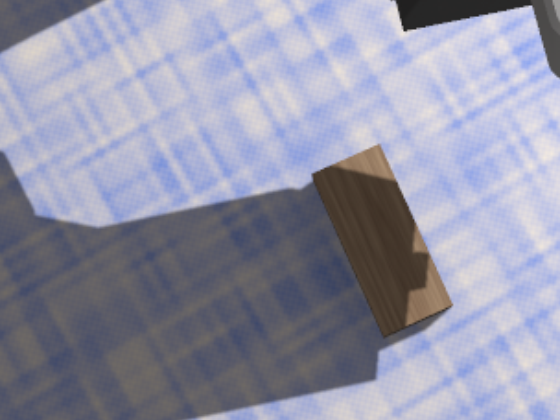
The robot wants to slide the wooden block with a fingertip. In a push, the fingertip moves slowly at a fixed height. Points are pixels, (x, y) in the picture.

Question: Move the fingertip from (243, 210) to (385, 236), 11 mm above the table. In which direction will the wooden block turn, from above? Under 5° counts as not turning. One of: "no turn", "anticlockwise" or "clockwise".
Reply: clockwise
